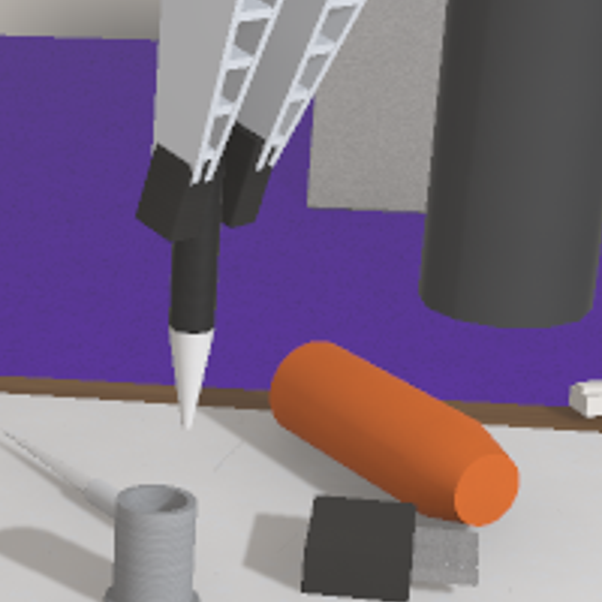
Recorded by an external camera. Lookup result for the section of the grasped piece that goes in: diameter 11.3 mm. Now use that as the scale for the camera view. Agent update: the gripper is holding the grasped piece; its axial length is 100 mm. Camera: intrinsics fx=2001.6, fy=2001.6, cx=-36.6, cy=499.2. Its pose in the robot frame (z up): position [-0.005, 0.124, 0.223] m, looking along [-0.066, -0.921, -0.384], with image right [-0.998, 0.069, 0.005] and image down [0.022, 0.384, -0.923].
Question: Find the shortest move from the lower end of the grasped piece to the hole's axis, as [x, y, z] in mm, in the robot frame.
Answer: [7.8, 5.8, 0.0]
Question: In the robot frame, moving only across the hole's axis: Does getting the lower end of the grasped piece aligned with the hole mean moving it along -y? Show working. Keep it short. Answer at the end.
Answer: Move right ≈ -6.6 mm, along [-0.98, 0.18, 0.00]
Move to the far side ≈ -7.1 mm, along [-0.18, -0.98, 0.00]
y: -6.6 × 0.18 + -7.1 × -0.98 = 5.8 mm
Answer: no
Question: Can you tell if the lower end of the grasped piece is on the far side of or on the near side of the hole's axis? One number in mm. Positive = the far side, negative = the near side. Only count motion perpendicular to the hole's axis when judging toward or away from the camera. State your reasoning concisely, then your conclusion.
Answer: Bottom at (186, 428), hole at (156, 499)
Gap along the axis ≈ 16.9 mm
Pushed straight in, it lands at (183, 490)
Its miss has a component of 10.6 px to the far side
Scale that way ≈ 1.49 px/mm
Offset = 10.6 / 1.49 = 7.1 mm
Answer: 7.1
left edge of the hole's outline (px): (125, 498)
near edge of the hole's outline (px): (155, 511)
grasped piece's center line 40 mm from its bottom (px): (194, 274)
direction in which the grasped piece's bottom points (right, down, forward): [-0.01, 0.93, 0.37]
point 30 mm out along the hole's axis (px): (161, 387)
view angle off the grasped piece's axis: 71°
